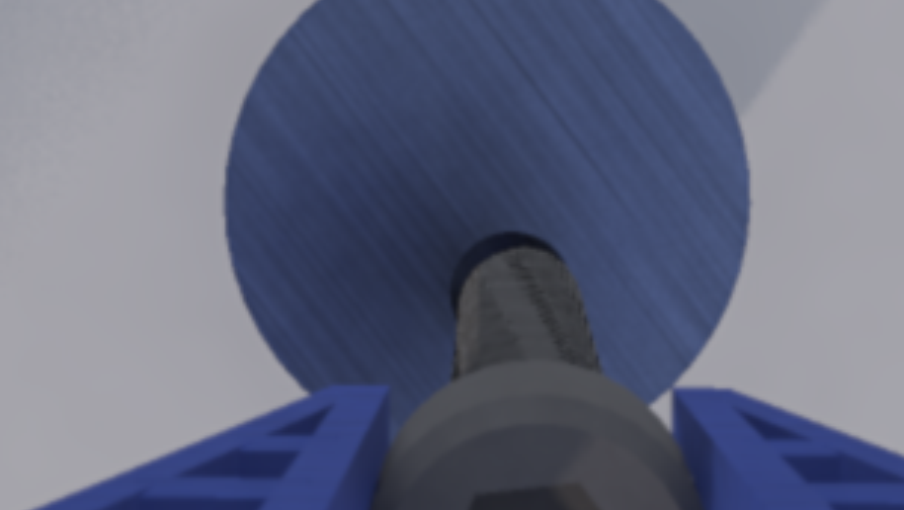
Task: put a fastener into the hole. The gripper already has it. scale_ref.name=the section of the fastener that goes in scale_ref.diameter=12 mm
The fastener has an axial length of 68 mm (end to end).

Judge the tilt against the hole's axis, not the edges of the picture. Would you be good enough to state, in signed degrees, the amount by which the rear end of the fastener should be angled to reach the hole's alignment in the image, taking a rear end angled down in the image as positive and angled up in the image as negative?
-4°
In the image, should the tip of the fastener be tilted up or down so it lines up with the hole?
down
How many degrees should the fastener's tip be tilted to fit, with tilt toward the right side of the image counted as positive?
-4°
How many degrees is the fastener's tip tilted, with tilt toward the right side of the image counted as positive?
4°
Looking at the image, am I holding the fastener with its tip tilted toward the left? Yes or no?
No
